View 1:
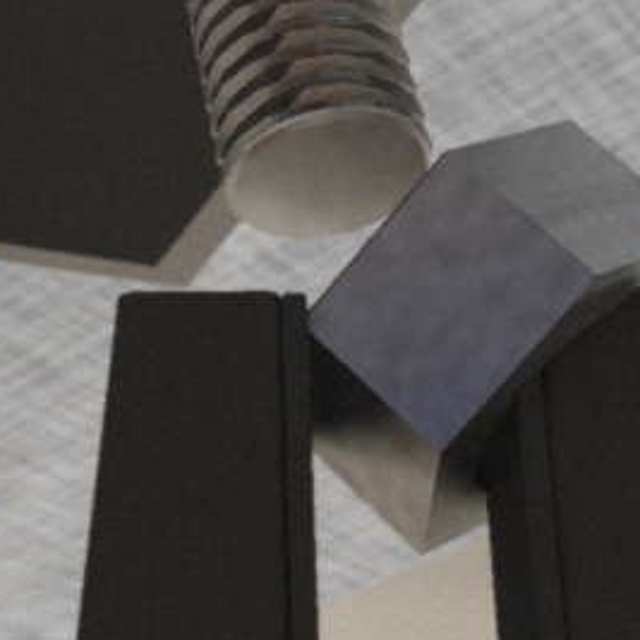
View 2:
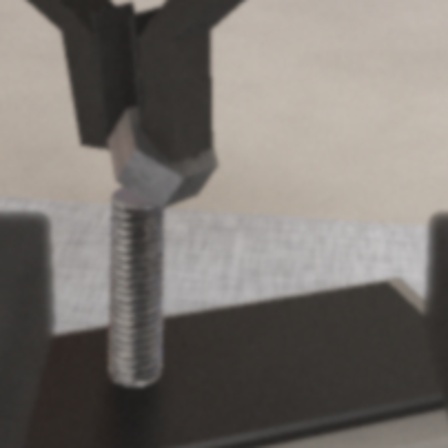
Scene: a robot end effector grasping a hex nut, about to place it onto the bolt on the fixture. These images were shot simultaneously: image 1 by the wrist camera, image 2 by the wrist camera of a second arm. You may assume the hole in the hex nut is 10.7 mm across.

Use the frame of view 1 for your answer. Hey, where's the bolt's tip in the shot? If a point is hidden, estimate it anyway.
[329, 181]
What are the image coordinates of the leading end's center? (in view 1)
[425, 276]
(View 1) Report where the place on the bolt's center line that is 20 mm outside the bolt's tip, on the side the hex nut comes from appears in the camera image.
[419, 574]
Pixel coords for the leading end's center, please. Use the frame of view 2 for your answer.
[152, 169]
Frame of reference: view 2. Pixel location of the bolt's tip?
[138, 194]
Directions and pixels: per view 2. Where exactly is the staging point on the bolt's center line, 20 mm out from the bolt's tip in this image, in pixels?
[140, 88]
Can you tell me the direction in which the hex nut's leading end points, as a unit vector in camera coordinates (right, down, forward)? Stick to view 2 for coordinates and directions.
[-0.46, 0.72, 0.52]
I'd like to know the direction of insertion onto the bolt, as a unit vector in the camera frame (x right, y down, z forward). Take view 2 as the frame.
[-0.04, 0.97, 0.25]
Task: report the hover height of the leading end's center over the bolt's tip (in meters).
0.0058
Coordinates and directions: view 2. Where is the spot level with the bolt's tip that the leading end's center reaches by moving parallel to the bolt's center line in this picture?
[151, 200]
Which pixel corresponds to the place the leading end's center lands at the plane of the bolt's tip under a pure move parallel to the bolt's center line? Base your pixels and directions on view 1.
[399, 171]
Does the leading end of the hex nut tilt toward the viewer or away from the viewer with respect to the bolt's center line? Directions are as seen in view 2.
Away
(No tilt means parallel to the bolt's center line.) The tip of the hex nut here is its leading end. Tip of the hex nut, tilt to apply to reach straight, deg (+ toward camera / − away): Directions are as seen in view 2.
22°
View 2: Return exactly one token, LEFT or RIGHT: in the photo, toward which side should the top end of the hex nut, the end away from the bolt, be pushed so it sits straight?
LEFT
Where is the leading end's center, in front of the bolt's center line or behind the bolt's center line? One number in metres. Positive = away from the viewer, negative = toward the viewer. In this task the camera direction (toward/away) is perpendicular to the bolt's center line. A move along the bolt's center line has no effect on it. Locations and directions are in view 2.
-0.0023
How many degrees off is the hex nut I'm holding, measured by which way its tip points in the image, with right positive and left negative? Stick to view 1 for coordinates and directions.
-32°
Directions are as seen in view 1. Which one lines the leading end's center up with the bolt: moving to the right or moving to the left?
Left
